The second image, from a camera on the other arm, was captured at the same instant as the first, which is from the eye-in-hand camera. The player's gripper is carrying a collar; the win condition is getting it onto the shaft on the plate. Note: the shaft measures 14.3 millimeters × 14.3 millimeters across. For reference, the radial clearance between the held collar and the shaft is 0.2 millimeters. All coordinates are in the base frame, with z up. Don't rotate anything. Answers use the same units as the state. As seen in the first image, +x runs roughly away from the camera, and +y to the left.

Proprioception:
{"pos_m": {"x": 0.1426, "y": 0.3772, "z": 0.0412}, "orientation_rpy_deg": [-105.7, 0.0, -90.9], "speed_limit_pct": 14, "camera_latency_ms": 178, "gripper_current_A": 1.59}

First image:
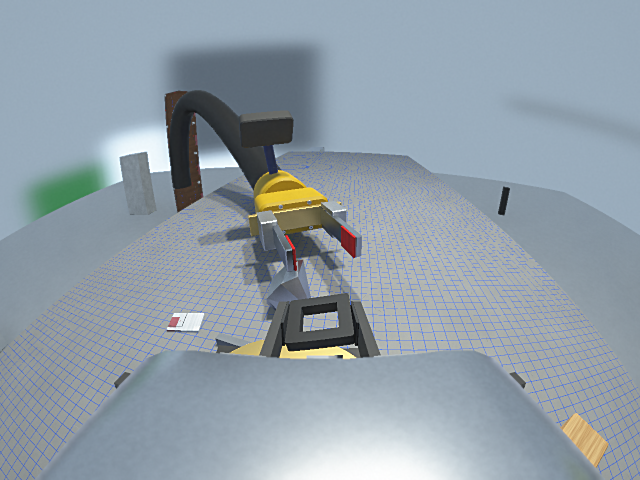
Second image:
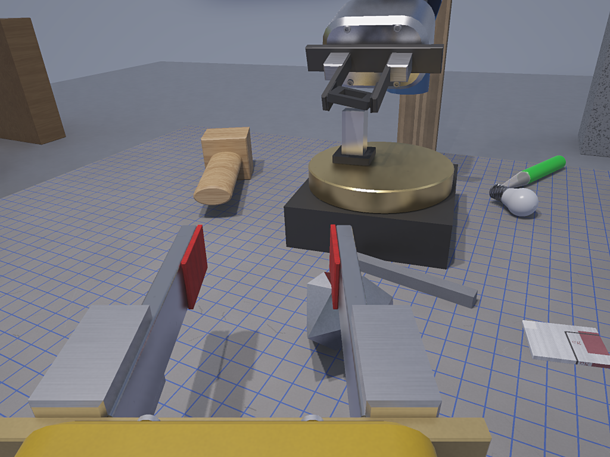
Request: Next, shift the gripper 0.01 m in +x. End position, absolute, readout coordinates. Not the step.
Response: {"x": 0.1526, "y": 0.3772, "z": 0.0412}

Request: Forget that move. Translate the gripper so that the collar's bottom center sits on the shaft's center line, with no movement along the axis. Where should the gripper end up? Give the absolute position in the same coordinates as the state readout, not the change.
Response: {"x": 0.1266, "y": 0.3760, "z": 0.0412}
